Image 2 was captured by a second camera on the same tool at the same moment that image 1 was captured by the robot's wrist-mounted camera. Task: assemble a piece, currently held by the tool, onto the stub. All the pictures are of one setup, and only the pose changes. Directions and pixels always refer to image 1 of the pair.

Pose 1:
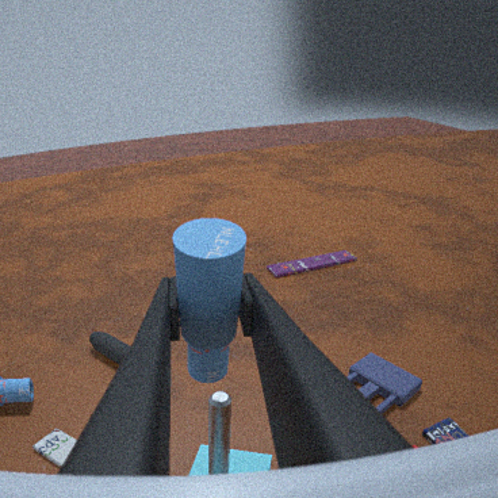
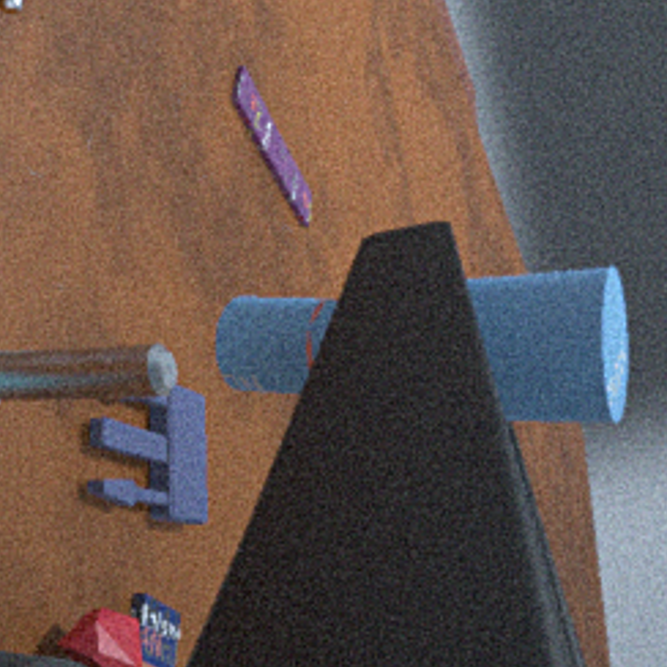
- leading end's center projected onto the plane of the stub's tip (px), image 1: (208, 397)

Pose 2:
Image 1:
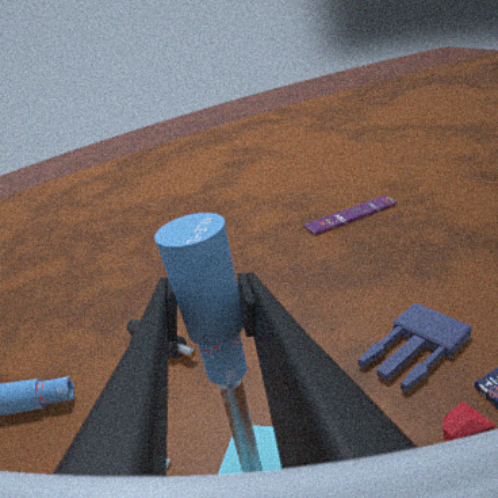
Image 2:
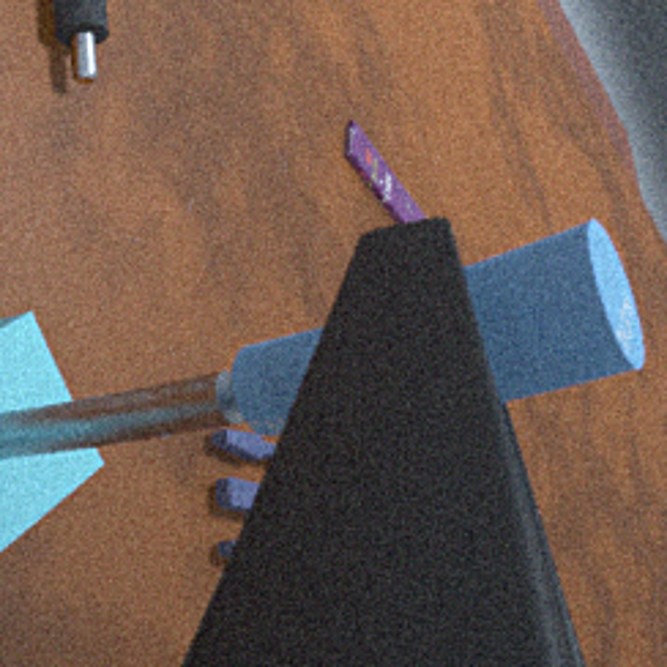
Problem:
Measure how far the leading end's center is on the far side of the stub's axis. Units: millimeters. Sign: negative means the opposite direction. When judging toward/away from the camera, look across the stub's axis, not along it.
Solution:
0
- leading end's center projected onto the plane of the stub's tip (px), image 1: (229, 378)
